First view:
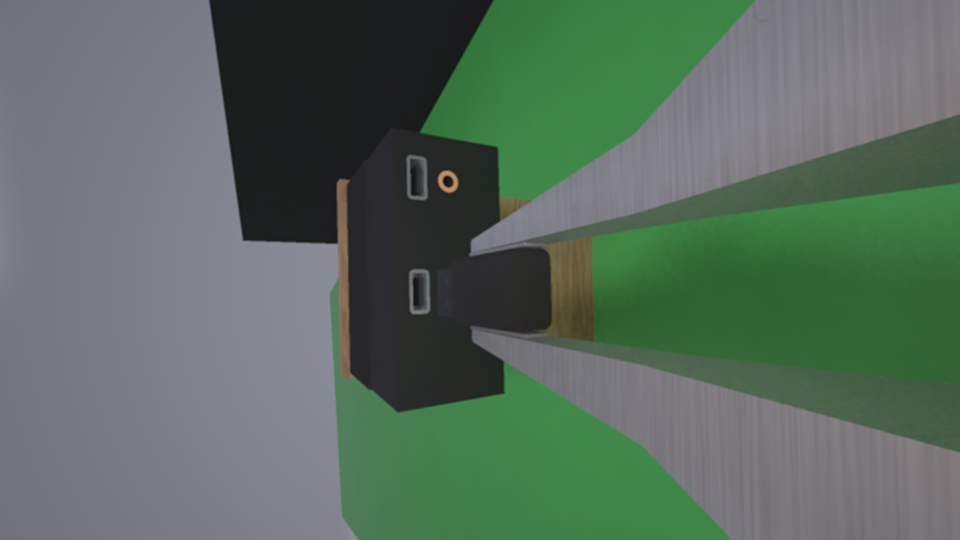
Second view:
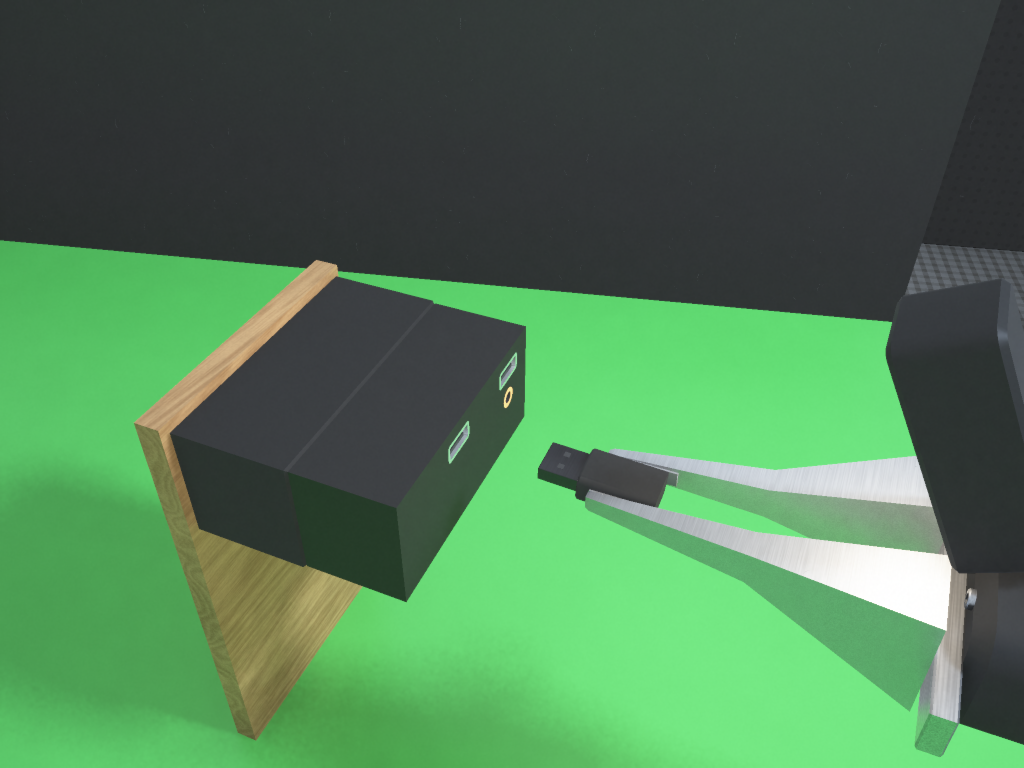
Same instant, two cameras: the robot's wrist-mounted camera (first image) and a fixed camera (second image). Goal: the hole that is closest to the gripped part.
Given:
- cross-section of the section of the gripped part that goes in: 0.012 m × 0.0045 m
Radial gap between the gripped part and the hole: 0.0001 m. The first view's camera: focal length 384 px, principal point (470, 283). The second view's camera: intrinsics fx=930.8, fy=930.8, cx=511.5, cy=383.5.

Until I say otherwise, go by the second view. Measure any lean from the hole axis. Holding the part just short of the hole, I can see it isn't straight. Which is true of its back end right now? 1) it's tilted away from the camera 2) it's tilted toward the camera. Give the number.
1
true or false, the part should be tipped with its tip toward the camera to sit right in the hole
false
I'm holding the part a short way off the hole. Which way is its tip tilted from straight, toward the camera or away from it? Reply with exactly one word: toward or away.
toward
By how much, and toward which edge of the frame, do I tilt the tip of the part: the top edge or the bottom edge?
2° toward the bottom edge
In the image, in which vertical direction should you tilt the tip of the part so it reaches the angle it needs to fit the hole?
Down
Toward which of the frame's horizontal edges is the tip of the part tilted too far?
Toward the top edge
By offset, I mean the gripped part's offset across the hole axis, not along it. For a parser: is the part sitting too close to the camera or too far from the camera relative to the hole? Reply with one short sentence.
It is too close to the camera.
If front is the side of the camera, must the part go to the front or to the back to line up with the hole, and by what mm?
To the back, 2.9 mm.
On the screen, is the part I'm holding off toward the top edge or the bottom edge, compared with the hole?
top
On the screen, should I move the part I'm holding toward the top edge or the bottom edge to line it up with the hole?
bottom
